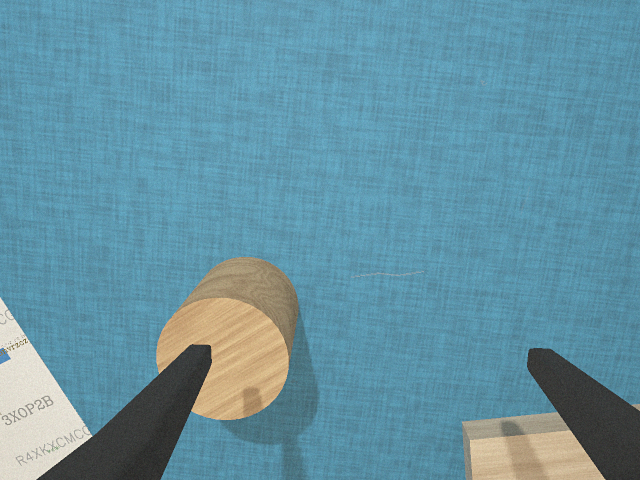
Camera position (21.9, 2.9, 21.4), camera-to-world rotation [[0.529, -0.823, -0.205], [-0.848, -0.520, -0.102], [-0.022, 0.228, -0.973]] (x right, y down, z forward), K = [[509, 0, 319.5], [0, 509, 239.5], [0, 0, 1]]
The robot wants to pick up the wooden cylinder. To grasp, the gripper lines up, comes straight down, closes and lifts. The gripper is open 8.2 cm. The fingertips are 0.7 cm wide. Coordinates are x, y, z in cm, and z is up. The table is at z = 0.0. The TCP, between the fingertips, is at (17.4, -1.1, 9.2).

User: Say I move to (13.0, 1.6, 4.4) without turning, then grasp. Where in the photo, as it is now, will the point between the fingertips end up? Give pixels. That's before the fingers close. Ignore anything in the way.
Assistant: (231, 353)

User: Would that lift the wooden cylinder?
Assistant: Yes
